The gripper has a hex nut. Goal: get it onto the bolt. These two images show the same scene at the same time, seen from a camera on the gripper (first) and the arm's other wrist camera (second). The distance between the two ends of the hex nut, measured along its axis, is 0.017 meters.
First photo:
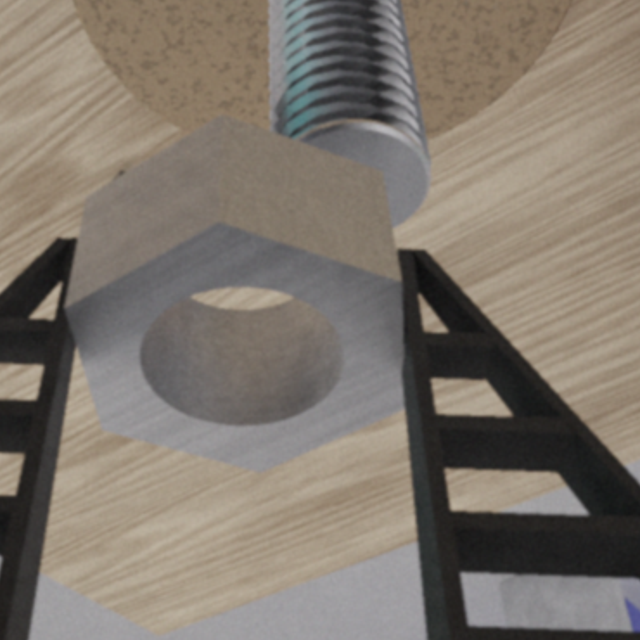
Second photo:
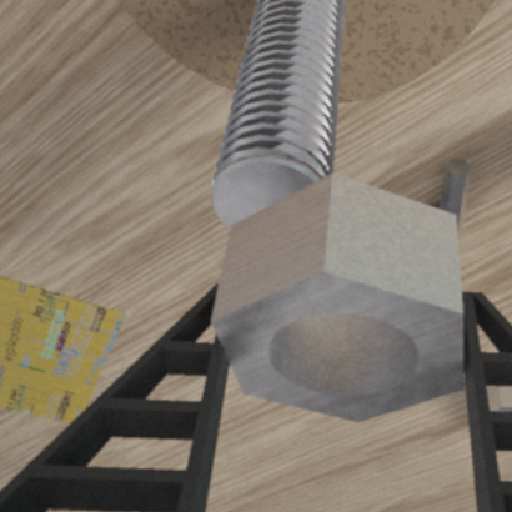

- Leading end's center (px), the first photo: (242, 245)
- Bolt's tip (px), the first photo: (351, 186)
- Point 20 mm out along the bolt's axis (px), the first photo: (364, 313)
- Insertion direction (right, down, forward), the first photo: [0.02, -0.66, 0.76]
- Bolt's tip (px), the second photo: (269, 205)
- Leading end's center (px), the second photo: (349, 260)
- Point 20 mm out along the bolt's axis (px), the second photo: (254, 301)
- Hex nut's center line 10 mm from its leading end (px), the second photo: (345, 314)
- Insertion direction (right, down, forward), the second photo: [0.03, -0.70, 0.71]
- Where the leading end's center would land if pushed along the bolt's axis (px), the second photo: (351, 210)
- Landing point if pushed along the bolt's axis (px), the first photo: (244, 180)
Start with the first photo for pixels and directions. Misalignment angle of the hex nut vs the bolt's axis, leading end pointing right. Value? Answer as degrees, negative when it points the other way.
-1
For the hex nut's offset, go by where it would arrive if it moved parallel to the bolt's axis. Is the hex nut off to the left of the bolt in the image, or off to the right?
It's off to the left.
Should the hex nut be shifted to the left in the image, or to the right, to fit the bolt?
It should be shifted to the right.
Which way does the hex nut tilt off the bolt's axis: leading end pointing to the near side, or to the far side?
Far side
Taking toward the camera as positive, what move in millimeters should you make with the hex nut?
-1.5 mm
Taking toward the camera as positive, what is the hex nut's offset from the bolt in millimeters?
1.5 mm
